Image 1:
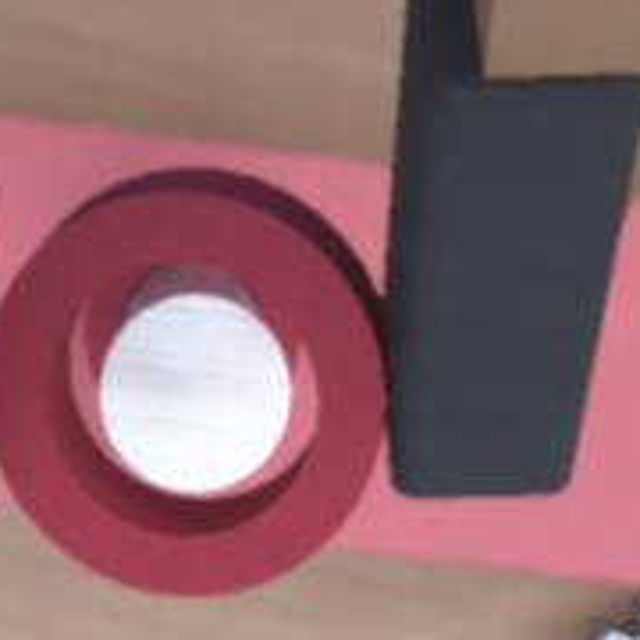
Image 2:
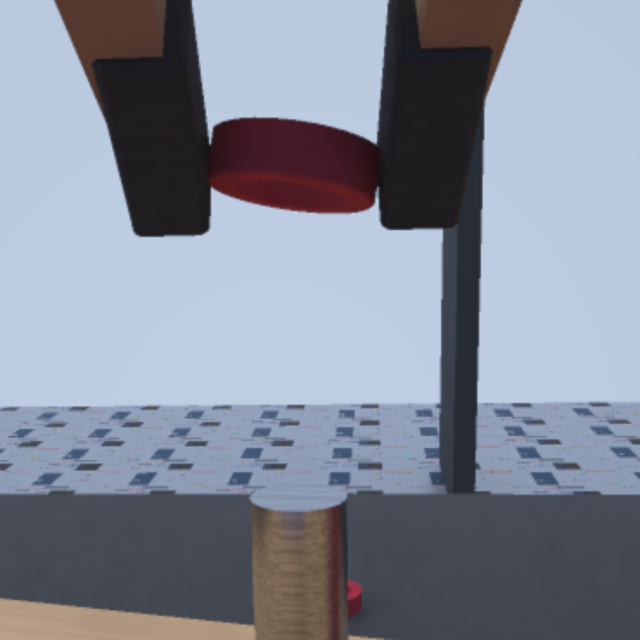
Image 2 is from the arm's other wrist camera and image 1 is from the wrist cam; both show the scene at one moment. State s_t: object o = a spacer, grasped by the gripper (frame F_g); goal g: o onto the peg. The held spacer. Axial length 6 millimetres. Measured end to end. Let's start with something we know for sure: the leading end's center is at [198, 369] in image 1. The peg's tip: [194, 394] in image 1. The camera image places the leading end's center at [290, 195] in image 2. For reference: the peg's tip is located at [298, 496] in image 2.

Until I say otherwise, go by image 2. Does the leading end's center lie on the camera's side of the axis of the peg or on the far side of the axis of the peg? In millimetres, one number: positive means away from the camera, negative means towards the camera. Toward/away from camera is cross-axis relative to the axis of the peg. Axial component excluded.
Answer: -4.6
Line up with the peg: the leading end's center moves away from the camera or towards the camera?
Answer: Away
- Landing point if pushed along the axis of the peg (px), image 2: [297, 507]
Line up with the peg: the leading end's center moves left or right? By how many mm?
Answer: Right, 0.2 mm
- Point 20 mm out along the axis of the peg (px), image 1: [196, 428]
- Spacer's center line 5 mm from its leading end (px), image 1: [182, 400]
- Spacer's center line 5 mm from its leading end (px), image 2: [296, 150]
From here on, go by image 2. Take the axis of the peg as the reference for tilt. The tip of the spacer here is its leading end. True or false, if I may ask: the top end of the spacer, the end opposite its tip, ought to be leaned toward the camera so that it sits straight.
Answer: True
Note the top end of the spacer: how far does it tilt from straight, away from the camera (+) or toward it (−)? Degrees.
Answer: 11°
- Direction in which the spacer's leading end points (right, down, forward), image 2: [-0.14, 0.99, 0.06]
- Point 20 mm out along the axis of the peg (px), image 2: [294, 338]
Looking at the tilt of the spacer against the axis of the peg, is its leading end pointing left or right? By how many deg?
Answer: Left, 9°
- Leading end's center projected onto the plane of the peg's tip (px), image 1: [195, 321]
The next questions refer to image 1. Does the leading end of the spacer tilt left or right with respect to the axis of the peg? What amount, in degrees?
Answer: Right, 9°
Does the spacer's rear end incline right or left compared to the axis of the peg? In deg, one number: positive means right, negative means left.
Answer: -9
